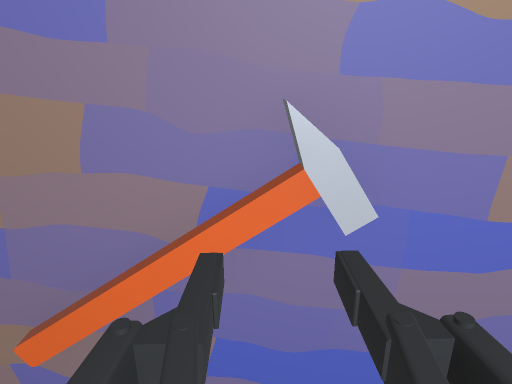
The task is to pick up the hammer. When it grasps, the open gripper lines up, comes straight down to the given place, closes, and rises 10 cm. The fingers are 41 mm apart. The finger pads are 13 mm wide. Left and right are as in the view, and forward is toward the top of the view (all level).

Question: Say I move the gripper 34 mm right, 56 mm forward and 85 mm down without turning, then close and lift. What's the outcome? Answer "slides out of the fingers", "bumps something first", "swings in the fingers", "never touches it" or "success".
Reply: bumps something first

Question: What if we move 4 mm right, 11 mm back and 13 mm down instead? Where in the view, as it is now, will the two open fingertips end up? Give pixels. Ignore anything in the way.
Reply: (236, 274) and (334, 273)

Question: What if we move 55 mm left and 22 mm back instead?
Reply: (82, 319) and (188, 317)

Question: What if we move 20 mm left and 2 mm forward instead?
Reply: (168, 262) and (280, 261)

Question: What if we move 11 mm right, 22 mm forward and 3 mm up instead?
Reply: (252, 215) and (373, 213)

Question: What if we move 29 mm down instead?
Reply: (228, 233) and (318, 232)

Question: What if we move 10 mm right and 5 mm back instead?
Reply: (251, 279) and (360, 277)
